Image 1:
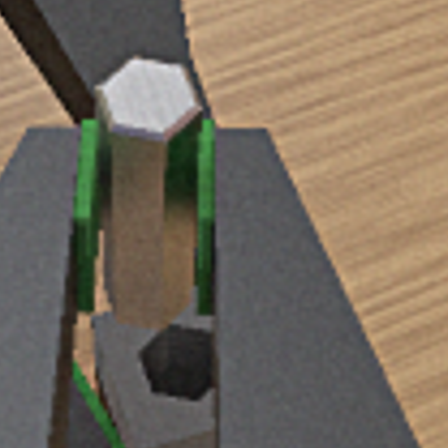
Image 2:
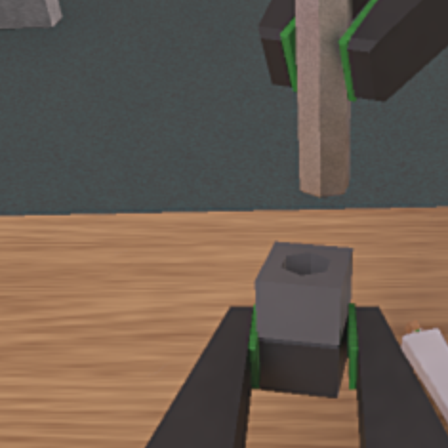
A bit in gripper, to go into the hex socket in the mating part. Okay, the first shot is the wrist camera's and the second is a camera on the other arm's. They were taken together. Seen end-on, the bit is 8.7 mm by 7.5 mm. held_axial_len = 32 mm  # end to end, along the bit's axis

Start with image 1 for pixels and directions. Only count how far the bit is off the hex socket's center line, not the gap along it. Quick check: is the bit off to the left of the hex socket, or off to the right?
It's off to the left.
